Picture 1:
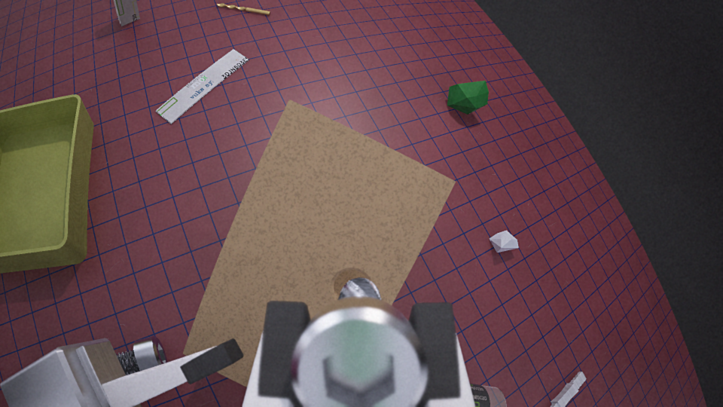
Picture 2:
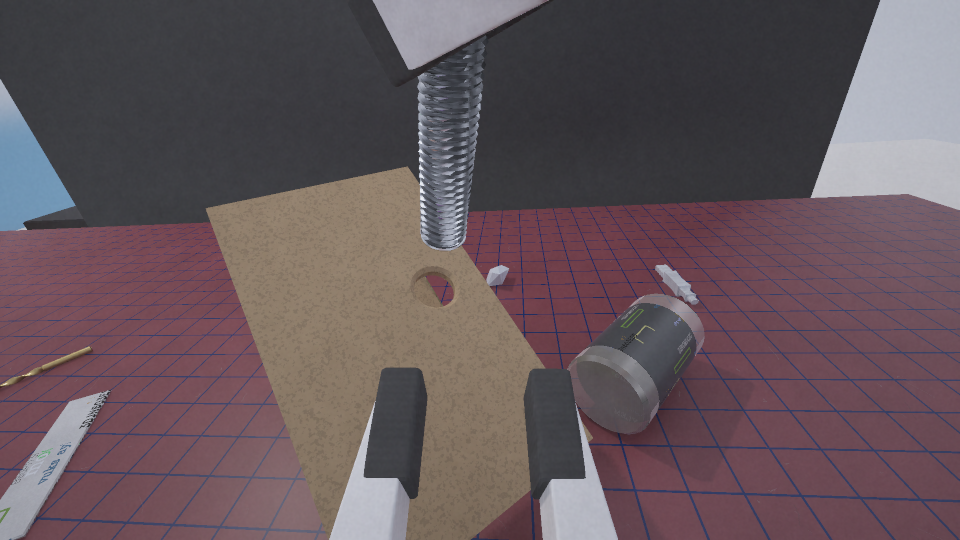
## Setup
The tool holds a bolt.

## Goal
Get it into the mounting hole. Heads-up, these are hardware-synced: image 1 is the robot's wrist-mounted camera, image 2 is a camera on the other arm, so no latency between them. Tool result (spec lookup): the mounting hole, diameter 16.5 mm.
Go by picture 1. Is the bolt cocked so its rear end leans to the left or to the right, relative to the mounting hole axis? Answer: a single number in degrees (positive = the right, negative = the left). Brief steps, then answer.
Tip at (359, 296)
50 mm back along its center line: (359, 325)
If it were straight, that would be at (360, 355)
The difference has a component of 1.5 px to the left
At about 3.63 px/mm, that's 1.5 / 3.63 = 0.4 mm
Its rear end leans asin(0.4 / 50) = 0° that way
Answer: 0
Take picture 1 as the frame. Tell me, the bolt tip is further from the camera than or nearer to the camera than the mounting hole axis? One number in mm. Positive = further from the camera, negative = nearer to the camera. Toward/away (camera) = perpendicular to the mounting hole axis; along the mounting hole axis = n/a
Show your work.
Picture 1: tip at (359, 296), mounting hole at (351, 287)
Picture 2: tip at (443, 236), mounting hole at (435, 286)
Let g be the gap along the axis, d the offset away from picture 1's camera, and s the offset to the right in picture 1
s ≈ 3.7 mm
In picture 1 it looks 3.3 mm out along the axis: 0.31 g + 0.95 d - 0.03 s = 3.3
In picture 2 it looks 17.6 mm out along the axis: 0.54 g - 0.3 d + 0.78 s = 17.6
Solving: g = 24.8 mm, d = -4.5 mm
Answer: -4.5
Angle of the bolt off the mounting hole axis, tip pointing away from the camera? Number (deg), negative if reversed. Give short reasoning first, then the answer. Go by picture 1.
If it were straight, the bolt would be seen about 20° from end-on
It's seen about 9° from end-on
Its rear end leans 20 - 9 = 11° nearer to the camera, so its tip points further from the camera
Answer: 11
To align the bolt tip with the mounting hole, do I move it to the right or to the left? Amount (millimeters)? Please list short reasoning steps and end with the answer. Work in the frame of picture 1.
Tip at (359, 296), mounting hole at (351, 287)
Gap along the axis ≈ 24.7 mm
Pushed straight in, it lands at (359, 278)
Its miss has a component of 8.0 px to the right
Scale that way ≈ 2.17 px/mm
Offset = 8.0 / 2.17 = 3.7 mm
Answer: left, 3.7 mm
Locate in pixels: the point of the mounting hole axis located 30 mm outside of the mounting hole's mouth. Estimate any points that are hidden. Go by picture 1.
(349, 311)
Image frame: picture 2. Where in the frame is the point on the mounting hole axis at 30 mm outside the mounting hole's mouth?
(450, 240)
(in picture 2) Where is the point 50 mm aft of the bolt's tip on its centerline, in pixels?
(450, 92)
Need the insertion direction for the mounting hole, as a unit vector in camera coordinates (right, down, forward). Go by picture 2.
[-0.26, 0.55, 0.79]
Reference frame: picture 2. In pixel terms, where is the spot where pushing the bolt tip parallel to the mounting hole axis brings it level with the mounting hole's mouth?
(431, 274)
